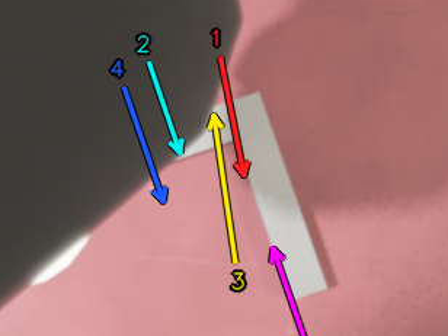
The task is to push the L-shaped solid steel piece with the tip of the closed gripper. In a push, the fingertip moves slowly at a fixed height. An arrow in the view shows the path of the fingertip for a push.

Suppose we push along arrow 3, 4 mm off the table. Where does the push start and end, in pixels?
From (235, 261) to (213, 115)

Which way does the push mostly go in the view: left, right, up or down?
up

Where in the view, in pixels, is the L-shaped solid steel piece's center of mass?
(244, 176)

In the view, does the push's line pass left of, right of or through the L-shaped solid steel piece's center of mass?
Left of it

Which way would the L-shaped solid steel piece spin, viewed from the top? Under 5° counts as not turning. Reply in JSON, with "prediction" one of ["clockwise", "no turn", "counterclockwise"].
{"prediction": "clockwise"}
